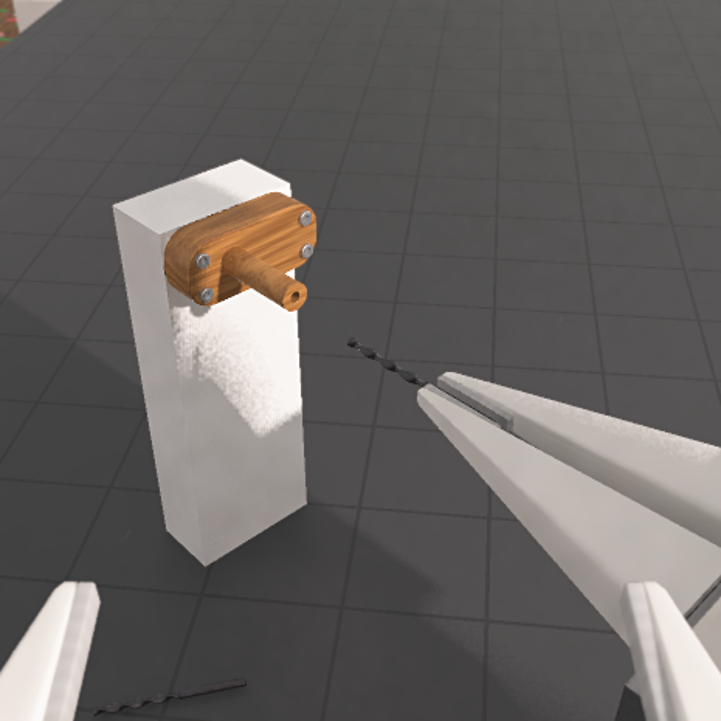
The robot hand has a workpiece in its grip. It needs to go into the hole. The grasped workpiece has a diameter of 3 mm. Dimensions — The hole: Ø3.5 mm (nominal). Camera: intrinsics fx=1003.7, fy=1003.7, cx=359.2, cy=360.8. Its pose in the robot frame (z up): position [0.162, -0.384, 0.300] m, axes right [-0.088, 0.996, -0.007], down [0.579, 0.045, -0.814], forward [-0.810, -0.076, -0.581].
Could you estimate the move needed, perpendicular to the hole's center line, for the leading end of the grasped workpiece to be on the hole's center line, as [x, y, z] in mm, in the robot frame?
[-0.2, 0.2, 3.2]
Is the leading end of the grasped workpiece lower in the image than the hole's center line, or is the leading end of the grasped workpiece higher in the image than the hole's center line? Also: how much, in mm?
2.4 mm lower
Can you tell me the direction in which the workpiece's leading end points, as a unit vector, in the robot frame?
[-0.64, -0.77, 0.03]
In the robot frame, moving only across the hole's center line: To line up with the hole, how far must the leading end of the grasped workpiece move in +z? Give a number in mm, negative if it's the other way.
3.2
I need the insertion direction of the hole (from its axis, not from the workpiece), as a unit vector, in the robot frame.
[-0.67, -0.74, 0.00]
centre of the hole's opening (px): [295, 297]
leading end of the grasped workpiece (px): [350, 340]
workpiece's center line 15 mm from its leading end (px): [389, 364]
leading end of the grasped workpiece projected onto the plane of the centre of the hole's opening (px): [294, 307]
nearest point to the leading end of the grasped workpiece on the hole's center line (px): [350, 331]
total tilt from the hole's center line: 3°
